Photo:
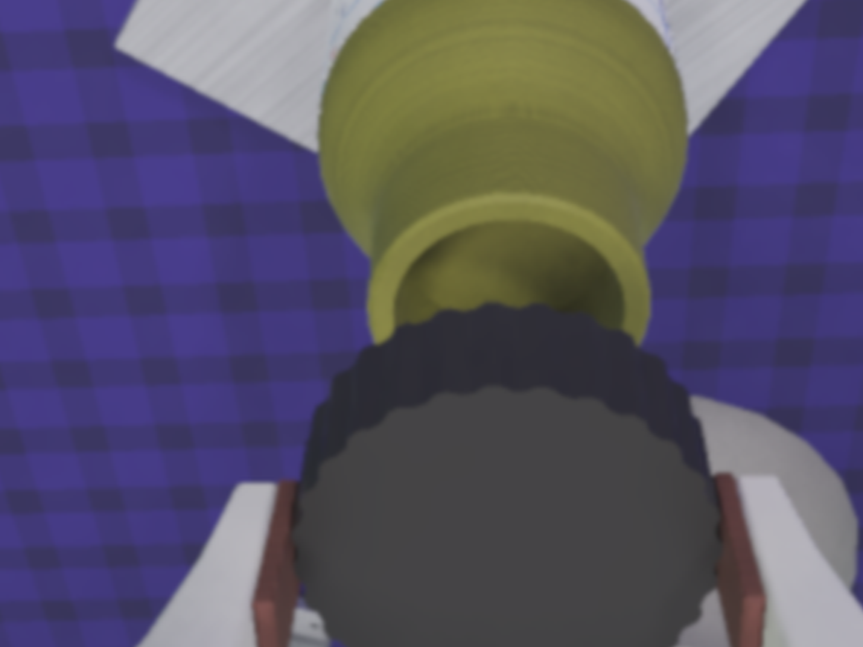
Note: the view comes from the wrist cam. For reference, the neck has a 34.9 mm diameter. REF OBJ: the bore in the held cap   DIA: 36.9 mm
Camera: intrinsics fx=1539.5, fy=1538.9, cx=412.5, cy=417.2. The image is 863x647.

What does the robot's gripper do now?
Tilt the held cap's rear end 5.1° further from the camera, pivoting on its leading end. Move the held cap 1.1 mm to the right and 8.9 mm further from the camera. Then slide it straight on.
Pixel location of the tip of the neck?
(508, 315)
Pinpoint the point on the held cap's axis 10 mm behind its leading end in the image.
(505, 535)
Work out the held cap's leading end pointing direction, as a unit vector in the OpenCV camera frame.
[0.03, -0.60, 0.80]
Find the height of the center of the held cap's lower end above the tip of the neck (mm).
36.6 mm
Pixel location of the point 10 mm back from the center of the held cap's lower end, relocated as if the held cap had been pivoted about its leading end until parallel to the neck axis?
(506, 541)
